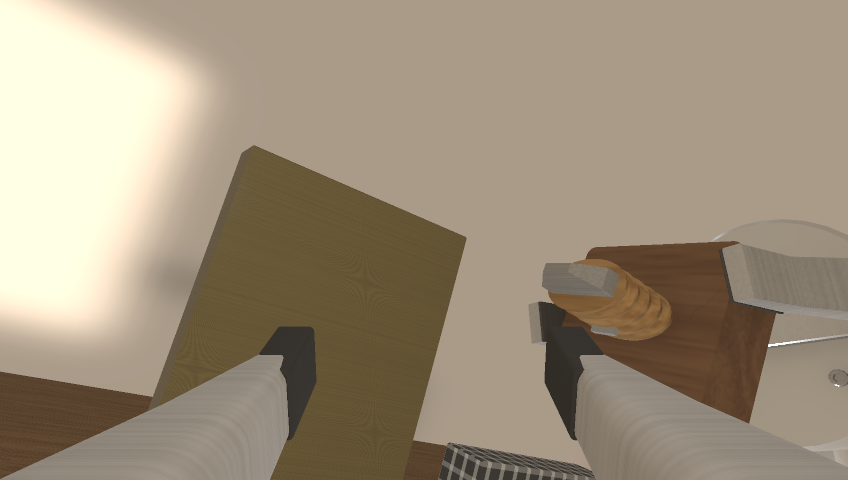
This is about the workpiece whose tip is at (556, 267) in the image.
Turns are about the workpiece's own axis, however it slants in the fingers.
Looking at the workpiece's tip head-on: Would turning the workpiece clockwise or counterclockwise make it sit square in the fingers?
Counterclockwise
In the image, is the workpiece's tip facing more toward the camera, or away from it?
Toward
